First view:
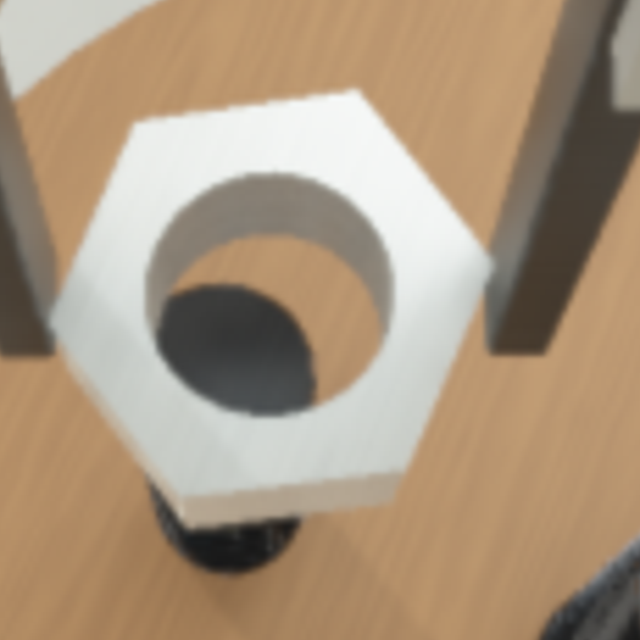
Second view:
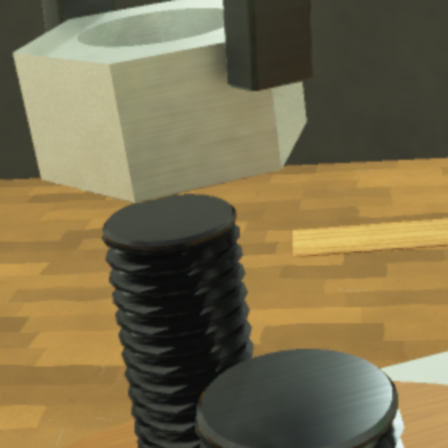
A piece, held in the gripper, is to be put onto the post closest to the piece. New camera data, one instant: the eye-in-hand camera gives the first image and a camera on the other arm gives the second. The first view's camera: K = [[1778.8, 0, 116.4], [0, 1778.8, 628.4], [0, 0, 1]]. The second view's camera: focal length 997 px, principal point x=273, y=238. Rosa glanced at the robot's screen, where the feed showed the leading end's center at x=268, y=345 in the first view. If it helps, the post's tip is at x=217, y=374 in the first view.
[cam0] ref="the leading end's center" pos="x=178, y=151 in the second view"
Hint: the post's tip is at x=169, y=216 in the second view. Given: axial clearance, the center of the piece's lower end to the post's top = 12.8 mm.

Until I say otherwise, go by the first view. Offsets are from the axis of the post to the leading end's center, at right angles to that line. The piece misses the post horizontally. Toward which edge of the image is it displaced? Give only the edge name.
right
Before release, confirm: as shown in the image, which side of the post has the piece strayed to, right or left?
Right
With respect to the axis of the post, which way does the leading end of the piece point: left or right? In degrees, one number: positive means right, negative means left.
0
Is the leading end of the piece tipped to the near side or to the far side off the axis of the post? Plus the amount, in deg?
2° to the far side
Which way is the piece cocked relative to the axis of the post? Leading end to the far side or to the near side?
Far side
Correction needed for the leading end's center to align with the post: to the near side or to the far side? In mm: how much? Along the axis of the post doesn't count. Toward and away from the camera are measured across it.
0.5 mm to the far side
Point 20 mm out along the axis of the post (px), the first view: x=213, y=324
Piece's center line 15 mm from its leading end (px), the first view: x=268, y=308
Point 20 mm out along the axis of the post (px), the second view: x=153, y=102
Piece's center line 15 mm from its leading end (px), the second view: x=163, y=60
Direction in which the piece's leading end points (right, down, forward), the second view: [0.12, 0.91, 0.40]
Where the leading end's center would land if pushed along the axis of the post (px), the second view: x=188, y=224
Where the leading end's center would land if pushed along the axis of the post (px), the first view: x=267, y=376
